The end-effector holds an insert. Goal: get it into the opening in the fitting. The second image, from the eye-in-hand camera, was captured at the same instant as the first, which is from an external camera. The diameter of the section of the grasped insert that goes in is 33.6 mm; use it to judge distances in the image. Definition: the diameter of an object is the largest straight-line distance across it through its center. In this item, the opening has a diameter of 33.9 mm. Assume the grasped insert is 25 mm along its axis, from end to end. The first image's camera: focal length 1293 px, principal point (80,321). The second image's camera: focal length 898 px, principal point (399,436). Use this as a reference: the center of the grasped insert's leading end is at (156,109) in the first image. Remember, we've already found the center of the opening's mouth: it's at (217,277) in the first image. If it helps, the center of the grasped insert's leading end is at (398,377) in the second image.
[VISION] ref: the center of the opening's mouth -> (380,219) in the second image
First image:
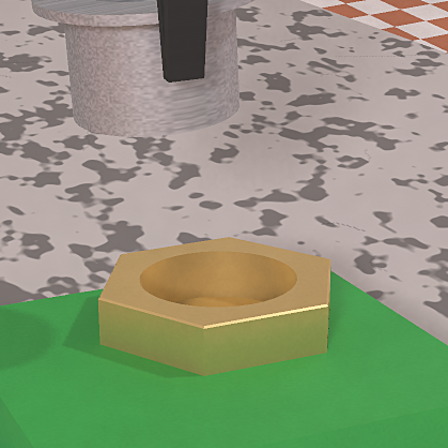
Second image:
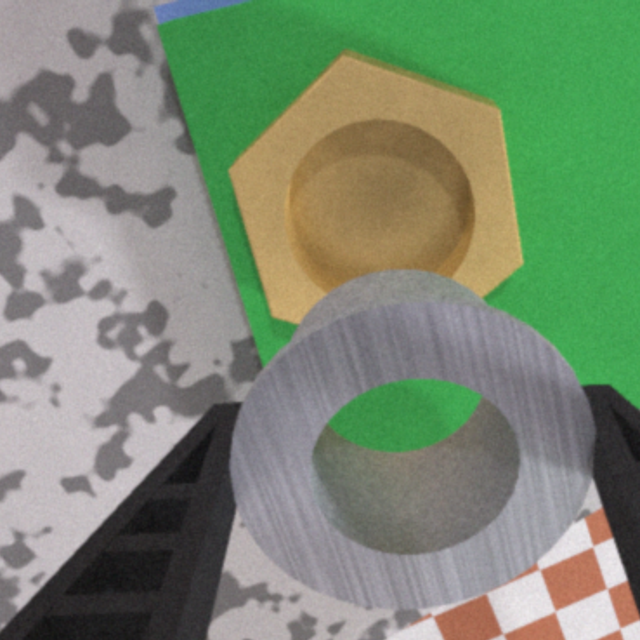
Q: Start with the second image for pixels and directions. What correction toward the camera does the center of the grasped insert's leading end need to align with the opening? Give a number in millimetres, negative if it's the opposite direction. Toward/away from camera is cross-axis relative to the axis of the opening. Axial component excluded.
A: 13.0
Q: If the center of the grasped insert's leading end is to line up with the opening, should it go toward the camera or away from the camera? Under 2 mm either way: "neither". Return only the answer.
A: toward
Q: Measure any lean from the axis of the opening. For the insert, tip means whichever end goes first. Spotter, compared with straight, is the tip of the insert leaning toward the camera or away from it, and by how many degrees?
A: Toward the camera, 3°
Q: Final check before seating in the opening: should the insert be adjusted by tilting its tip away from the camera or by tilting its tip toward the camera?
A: It should be adjusted by tilting its tip 3° away from the camera.
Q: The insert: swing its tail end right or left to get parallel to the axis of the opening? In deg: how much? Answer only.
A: left, 3°
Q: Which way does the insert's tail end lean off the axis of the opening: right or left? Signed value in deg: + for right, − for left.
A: 3
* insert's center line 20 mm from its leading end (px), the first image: (149,10)
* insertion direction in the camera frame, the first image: [0.05, 0.92, 0.38]
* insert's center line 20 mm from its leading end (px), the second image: (411,451)
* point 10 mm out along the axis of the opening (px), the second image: (380,235)
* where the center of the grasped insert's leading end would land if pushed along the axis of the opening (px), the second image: (394,289)
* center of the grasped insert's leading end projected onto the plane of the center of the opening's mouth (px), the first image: (160,286)
